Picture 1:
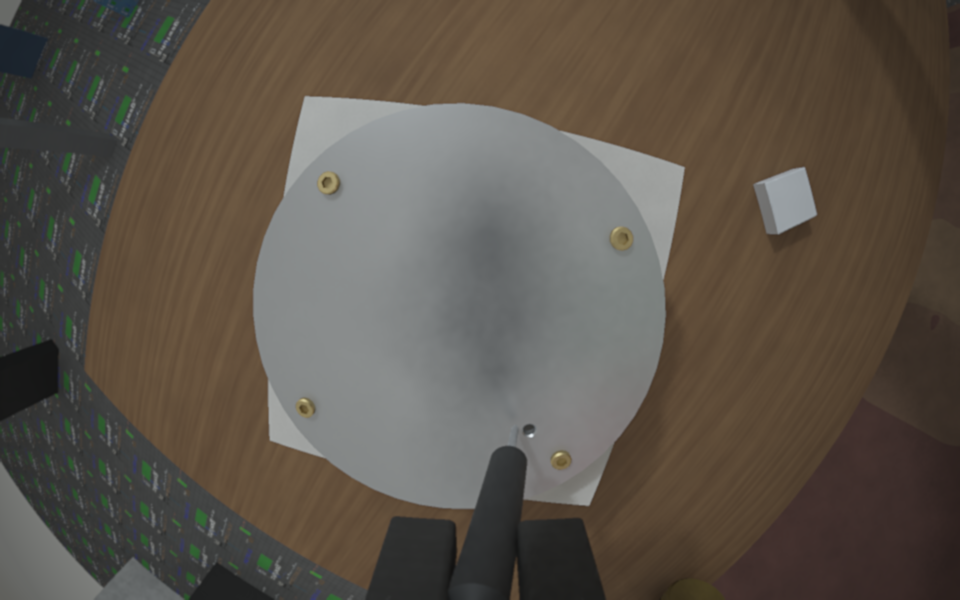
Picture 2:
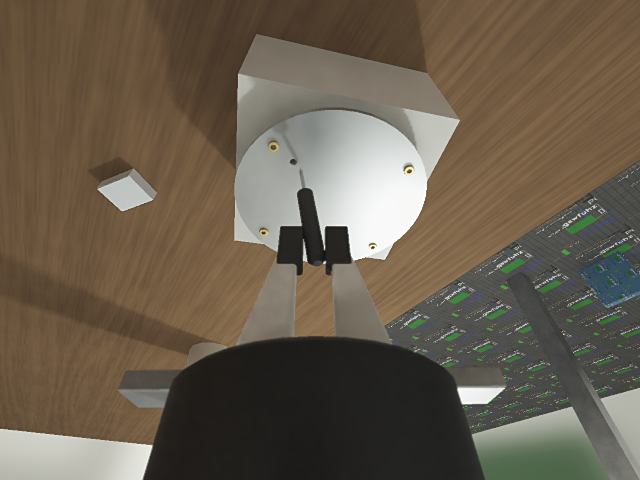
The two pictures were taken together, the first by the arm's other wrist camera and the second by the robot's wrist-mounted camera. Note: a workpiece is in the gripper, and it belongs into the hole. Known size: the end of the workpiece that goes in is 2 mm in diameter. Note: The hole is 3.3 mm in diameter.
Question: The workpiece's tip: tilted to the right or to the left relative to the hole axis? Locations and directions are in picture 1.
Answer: Right
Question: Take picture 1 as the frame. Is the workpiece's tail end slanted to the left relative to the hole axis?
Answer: Yes
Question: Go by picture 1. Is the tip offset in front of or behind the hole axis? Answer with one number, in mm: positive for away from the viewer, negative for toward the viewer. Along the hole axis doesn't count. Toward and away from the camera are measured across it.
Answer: -3.1
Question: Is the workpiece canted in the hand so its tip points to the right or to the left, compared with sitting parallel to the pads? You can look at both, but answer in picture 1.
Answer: Right
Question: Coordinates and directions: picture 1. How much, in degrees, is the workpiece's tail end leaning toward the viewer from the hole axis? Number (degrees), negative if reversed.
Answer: +6
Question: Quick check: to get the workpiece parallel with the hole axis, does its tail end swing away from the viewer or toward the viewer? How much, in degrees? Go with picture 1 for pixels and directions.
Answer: Away, 6°
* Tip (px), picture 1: (515, 425)
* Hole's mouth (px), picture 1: (529, 430)
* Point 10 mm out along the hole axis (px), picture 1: (533, 450)
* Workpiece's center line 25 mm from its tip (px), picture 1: (506, 474)
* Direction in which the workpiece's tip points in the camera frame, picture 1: [0.16, -0.09, 0.98]
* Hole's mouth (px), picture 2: (293, 162)
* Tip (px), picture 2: (300, 167)
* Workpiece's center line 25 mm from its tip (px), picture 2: (306, 201)
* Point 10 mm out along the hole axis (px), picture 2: (292, 173)
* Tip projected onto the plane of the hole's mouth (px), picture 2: (300, 166)
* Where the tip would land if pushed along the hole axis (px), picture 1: (515, 422)
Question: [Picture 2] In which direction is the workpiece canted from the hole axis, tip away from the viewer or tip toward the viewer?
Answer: Toward
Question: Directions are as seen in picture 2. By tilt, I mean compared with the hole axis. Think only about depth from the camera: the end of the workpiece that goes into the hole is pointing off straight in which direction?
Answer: Toward the camera
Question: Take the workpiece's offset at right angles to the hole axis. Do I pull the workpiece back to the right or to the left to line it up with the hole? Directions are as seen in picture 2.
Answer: left
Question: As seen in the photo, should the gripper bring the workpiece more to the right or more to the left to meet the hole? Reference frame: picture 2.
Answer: It should bring it more to the left.
